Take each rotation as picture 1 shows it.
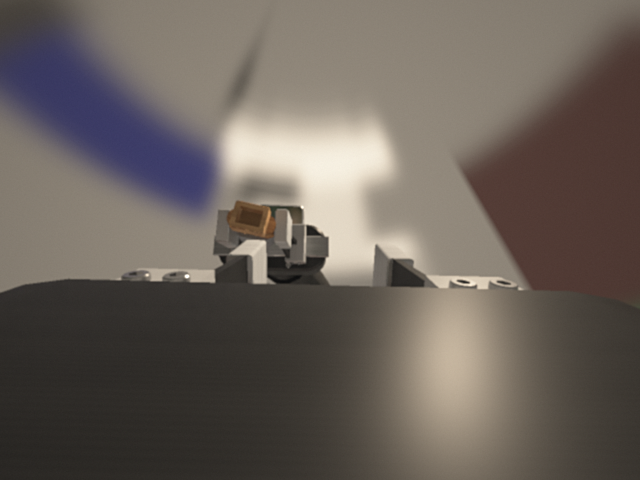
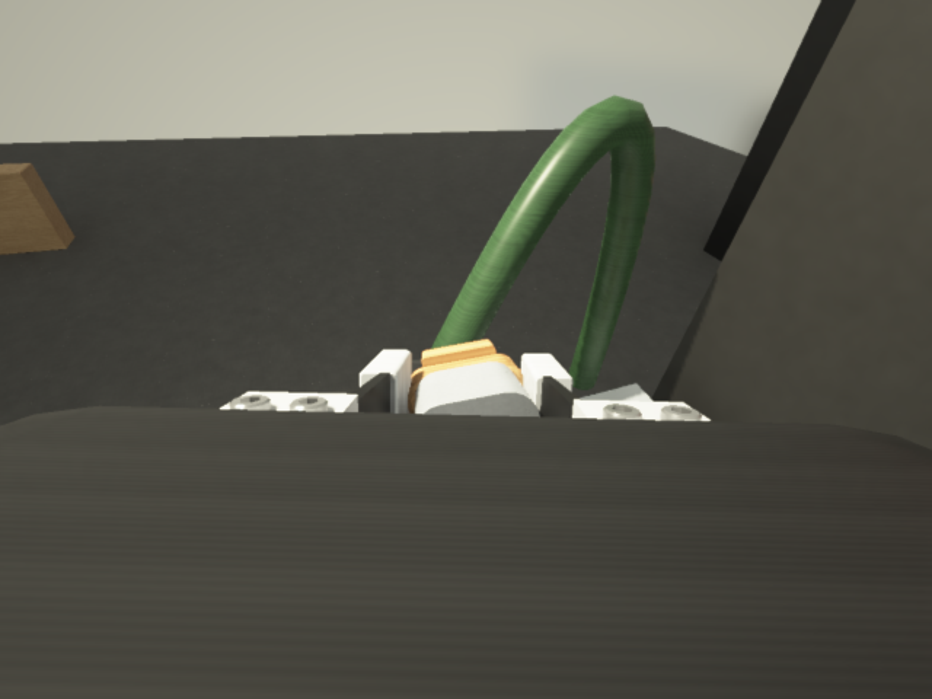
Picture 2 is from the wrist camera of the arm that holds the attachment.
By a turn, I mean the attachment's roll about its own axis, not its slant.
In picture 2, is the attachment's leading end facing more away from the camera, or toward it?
away

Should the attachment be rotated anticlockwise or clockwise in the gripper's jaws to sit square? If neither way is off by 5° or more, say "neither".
anticlockwise

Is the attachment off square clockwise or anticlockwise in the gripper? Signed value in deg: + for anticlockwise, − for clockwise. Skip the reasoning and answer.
-10.7
